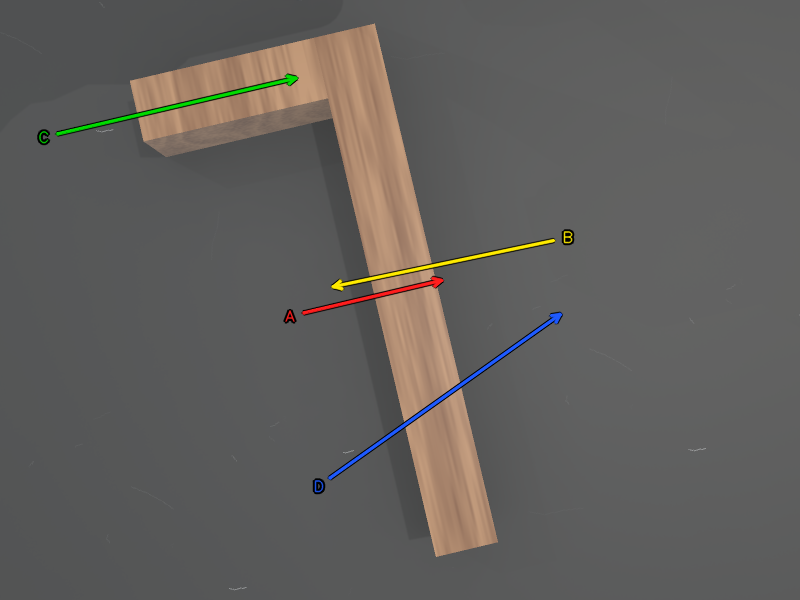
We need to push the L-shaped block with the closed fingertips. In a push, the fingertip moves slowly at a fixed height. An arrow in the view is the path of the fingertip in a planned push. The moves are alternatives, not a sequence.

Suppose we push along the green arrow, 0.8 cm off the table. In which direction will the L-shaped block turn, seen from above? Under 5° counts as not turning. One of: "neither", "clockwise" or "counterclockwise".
clockwise

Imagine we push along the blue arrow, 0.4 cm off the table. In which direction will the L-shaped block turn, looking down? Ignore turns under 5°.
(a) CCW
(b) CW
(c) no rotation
a

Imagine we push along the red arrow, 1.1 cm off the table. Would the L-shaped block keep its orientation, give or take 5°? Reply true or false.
false
